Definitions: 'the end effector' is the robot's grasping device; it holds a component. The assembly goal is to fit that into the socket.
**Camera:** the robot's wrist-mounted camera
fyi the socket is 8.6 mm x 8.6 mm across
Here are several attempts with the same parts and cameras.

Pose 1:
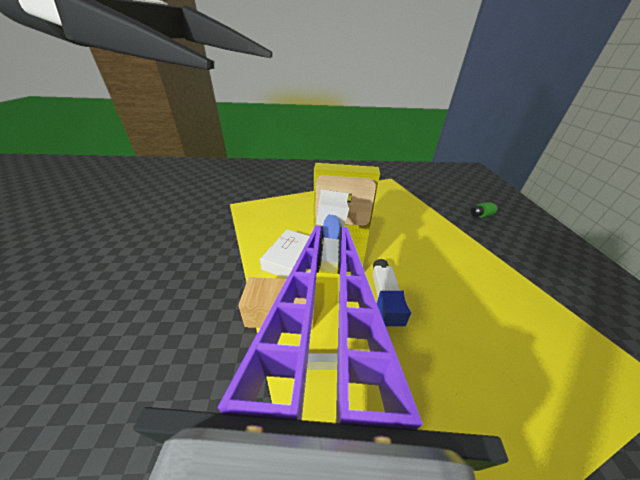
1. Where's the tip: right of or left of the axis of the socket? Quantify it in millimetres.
10.8 mm left

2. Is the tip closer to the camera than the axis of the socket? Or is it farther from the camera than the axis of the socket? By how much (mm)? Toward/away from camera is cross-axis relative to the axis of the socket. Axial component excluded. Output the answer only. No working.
13.7 mm closer

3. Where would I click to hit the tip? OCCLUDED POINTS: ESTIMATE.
(333, 195)

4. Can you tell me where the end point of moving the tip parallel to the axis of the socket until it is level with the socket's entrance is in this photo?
(334, 182)

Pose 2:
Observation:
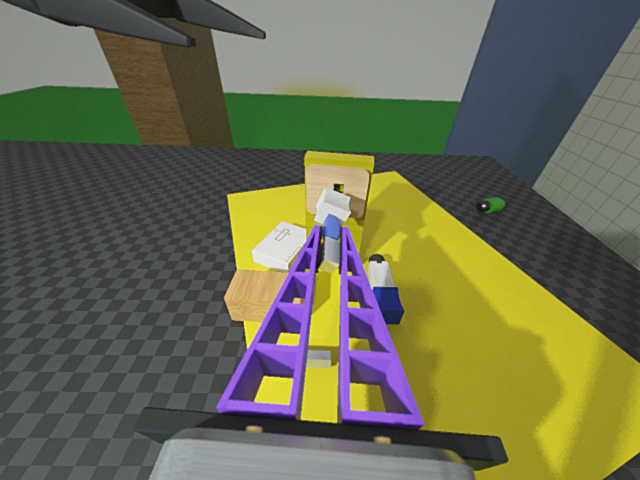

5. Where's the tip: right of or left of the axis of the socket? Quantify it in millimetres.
3.1 mm left

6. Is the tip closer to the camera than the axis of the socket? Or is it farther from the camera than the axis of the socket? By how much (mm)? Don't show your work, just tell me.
2.1 mm closer

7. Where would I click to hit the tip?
(333, 195)

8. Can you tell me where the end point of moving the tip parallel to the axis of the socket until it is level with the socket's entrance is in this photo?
(335, 185)

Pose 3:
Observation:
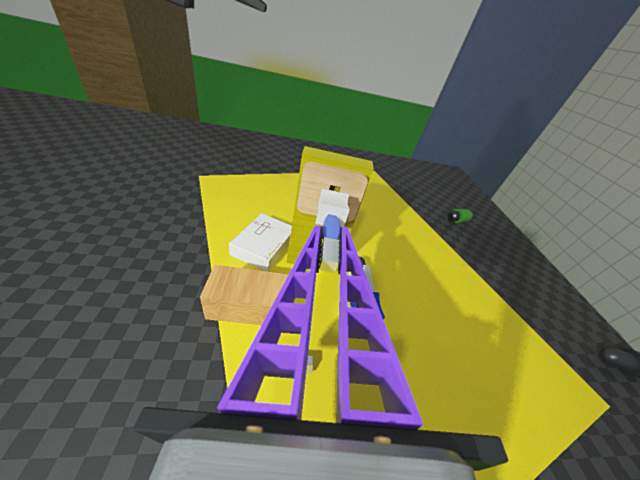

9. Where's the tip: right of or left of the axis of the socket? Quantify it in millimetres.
0.4 mm left

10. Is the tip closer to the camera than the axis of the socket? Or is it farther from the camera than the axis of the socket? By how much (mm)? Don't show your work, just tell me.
0.1 mm closer

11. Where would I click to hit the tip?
(333, 195)

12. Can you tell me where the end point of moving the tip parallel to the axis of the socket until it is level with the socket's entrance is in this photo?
(333, 190)

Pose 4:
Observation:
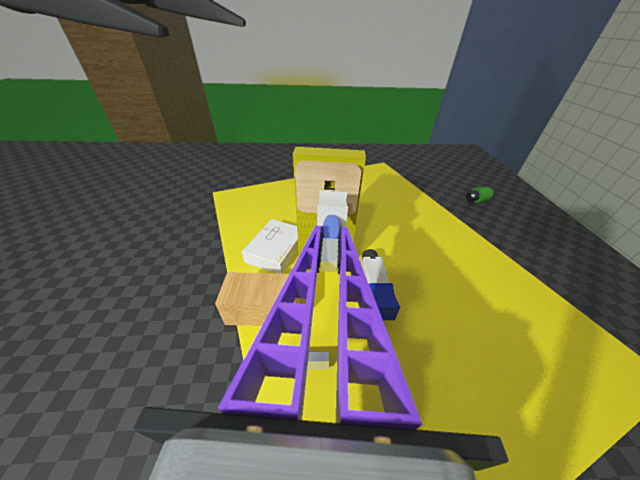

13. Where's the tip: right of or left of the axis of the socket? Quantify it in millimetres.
3.5 mm right

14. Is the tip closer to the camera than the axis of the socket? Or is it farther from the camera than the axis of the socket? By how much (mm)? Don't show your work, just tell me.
2.5 mm farther

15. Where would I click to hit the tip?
(333, 195)

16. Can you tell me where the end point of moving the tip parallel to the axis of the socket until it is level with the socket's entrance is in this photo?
(333, 188)
